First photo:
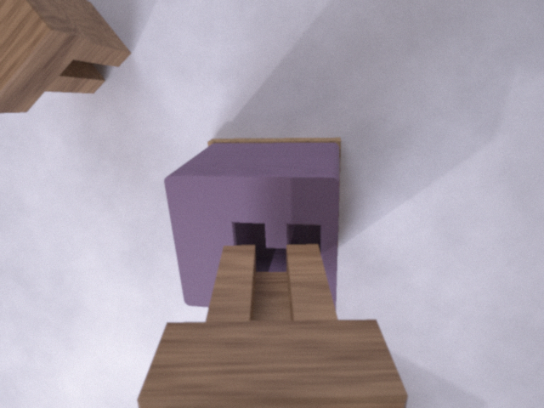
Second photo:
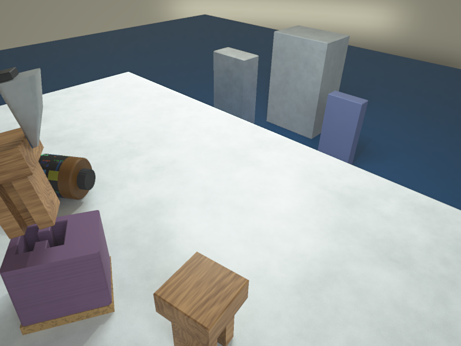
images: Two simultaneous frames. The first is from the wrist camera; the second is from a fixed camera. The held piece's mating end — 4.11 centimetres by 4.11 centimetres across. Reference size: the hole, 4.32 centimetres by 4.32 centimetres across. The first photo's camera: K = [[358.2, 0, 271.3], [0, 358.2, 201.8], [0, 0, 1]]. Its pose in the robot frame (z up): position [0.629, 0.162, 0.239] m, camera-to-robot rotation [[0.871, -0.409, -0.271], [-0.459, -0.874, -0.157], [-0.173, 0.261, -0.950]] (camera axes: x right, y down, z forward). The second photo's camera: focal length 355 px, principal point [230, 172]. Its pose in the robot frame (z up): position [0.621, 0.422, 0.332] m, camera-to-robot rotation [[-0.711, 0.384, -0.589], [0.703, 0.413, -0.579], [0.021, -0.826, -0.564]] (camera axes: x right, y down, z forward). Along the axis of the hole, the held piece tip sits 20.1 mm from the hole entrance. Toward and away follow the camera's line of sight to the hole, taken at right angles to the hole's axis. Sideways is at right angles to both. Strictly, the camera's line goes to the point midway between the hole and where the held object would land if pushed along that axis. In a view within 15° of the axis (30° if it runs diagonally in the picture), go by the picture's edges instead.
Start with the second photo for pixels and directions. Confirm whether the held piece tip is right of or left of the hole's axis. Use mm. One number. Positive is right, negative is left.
-0.3
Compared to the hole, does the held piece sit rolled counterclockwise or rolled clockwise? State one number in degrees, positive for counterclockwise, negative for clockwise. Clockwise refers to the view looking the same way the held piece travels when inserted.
-2.0
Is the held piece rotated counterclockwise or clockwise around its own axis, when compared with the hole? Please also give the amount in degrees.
clockwise, 2.0°
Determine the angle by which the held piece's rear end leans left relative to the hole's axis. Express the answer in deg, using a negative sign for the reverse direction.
10.0
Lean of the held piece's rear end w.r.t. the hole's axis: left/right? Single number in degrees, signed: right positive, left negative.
-10.0
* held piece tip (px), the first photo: [271, 283]
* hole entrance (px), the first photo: [278, 262]
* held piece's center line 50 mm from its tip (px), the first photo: [272, 371]
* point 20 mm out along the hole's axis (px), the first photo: [271, 285]
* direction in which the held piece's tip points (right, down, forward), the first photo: [-0.01, -0.37, 0.93]
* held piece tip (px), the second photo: [36, 220]
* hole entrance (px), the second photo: [42, 236]
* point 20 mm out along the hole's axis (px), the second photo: [37, 219]
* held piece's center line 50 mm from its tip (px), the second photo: [11, 178]
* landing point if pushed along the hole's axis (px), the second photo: [42, 236]
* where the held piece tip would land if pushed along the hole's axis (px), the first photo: [277, 260]
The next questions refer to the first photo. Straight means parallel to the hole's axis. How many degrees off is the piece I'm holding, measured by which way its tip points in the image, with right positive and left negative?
-9.7°
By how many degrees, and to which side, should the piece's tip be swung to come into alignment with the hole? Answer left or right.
9.7 degrees, right
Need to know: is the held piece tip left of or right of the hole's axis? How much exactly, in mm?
left, 0.4 mm
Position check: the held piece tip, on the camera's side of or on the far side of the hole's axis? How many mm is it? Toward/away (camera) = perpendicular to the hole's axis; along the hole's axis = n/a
camera's side, 1.2 mm
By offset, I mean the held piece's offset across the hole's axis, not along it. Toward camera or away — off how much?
1.2 mm toward the camera.
